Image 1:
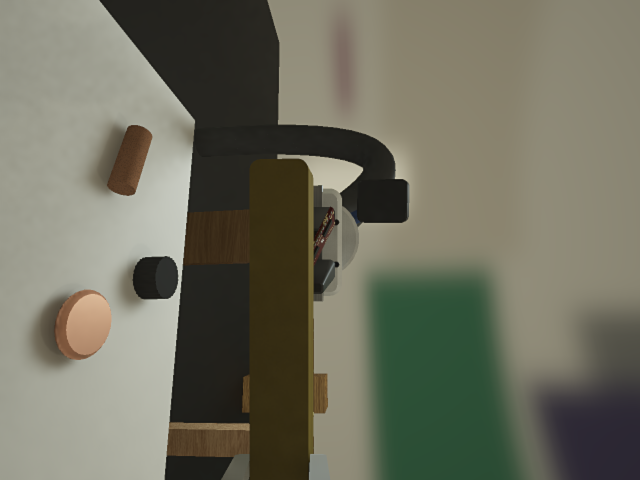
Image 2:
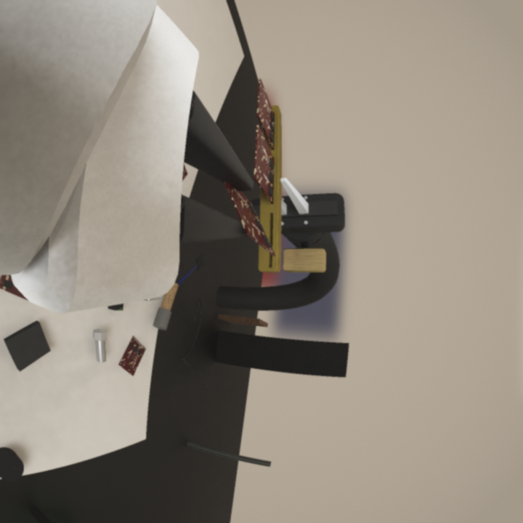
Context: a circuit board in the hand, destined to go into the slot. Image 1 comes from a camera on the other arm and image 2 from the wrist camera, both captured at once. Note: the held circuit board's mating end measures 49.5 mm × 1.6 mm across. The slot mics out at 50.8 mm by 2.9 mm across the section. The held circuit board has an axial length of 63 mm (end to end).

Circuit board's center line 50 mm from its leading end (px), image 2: (239, 204)
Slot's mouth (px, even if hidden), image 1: (295, 254)
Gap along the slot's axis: 0.032 m
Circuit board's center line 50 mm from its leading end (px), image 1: (314, 259)
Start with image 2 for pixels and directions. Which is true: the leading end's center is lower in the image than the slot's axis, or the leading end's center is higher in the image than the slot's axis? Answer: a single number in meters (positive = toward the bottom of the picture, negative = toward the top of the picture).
-0.003
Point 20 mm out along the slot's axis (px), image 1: (302, 252)
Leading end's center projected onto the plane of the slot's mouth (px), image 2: (271, 236)
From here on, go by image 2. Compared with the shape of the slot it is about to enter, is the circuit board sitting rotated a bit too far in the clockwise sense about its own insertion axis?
No
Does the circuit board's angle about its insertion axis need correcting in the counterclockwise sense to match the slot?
No.
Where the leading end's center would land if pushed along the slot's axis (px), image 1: (295, 262)
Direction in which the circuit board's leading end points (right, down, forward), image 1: [-0.05, -0.07, -1.00]
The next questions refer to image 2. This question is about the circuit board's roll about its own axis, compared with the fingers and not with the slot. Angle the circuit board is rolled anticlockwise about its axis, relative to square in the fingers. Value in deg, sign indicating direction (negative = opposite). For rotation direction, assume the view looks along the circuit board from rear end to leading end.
27
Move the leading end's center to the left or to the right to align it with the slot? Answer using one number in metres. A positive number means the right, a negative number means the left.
0.000
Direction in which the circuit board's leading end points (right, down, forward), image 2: [0.28, 0.17, 0.95]
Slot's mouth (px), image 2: (271, 239)
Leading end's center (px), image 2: (262, 228)
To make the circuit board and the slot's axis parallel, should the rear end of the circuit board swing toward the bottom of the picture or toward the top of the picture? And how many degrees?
Down, 4°
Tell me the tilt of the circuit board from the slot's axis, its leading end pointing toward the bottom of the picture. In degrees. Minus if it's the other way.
4
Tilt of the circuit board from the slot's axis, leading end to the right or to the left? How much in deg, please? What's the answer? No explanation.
Right, 1°
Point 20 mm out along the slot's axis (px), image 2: (265, 235)
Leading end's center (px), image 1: (306, 257)
